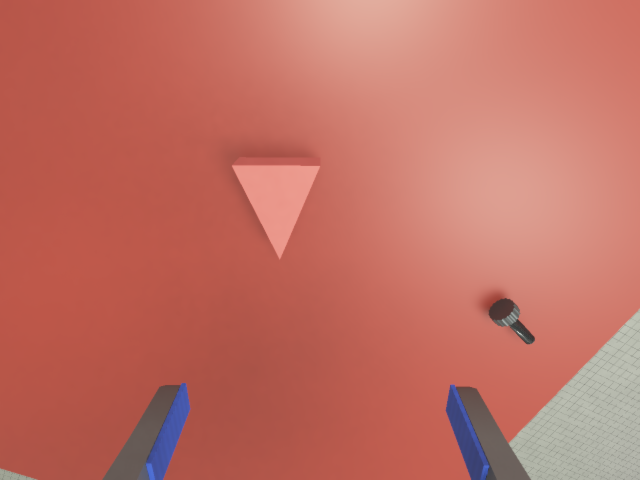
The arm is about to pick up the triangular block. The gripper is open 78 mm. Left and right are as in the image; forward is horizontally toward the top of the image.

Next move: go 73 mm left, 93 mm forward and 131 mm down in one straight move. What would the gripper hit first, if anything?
Nothing
